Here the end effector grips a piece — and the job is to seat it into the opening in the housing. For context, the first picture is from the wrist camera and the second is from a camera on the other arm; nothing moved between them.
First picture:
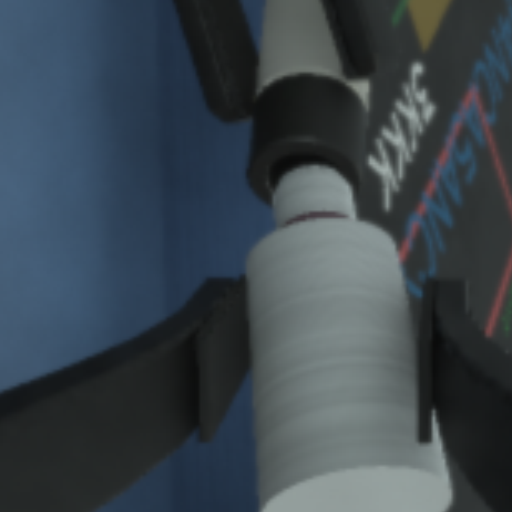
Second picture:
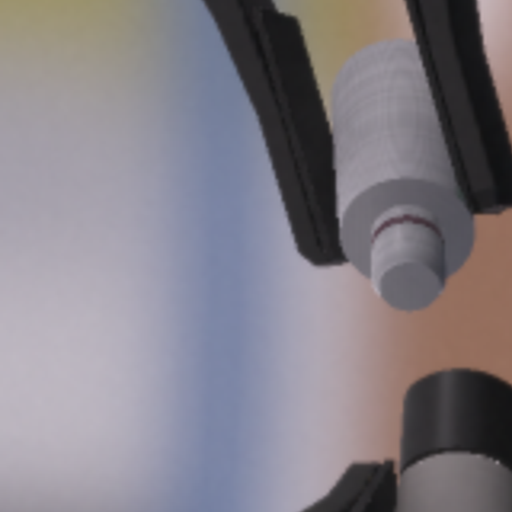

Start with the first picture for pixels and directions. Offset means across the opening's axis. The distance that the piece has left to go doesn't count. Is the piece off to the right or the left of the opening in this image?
The right

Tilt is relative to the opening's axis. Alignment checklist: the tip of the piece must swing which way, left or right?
right

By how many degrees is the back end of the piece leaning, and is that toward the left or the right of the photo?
10°, toward the right.

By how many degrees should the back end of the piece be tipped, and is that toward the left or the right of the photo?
10°, toward the left.

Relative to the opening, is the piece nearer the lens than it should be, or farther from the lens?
Nearer

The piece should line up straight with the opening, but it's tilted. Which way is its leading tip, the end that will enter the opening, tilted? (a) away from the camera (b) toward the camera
b

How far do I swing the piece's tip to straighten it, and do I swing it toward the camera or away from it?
6°, away from the camera
